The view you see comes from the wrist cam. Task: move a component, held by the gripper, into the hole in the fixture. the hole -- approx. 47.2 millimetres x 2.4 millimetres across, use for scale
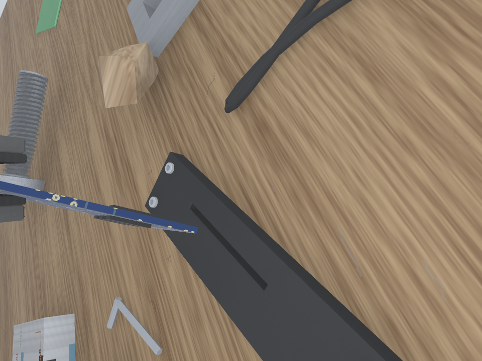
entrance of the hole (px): x=222, y=241
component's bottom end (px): x=170, y=227
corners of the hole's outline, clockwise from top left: x=191, y=203, x=266, y=284, x=262, y=290, x=188, y=208
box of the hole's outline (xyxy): [188, 203, 266, 290]
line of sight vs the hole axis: 44 degrees
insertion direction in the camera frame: [0.66, 0.14, 0.74]
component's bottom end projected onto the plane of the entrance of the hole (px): x=224, y=230
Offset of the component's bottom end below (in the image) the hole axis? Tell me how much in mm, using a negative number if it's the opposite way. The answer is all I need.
-4
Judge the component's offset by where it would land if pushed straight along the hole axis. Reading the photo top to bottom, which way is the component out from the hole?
Toward the top
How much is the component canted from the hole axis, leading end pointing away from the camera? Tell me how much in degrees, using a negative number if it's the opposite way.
-20
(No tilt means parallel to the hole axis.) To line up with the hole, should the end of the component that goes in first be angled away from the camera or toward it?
away
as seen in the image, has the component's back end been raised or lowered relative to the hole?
it's been raised.
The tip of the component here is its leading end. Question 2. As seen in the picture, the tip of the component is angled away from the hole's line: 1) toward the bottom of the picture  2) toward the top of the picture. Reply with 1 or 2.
1
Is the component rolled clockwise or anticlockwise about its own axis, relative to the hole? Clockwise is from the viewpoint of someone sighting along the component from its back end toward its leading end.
anticlockwise
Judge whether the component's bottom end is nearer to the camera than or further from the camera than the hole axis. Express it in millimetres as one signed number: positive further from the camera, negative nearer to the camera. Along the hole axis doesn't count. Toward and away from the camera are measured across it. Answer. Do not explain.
0
